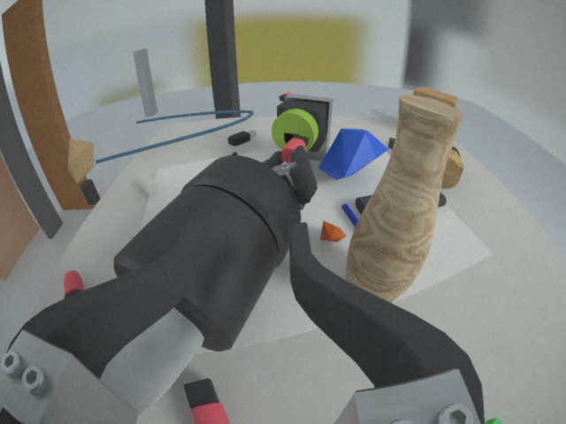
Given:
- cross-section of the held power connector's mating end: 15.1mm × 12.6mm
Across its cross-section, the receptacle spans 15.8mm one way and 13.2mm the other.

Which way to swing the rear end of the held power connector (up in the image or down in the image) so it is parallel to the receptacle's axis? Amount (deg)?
Down, 1°
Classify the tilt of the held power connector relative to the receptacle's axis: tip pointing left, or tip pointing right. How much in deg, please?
0°
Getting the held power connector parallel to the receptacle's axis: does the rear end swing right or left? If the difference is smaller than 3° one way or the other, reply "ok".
ok
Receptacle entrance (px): [291, 139]
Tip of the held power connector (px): [301, 141]
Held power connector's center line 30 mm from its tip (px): [291, 152]
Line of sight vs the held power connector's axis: 28°
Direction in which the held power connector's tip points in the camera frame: [0.36, -0.57, 0.73]
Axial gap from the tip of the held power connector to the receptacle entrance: 0.3 mm
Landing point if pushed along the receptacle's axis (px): [301, 141]
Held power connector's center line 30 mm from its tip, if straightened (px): [291, 152]
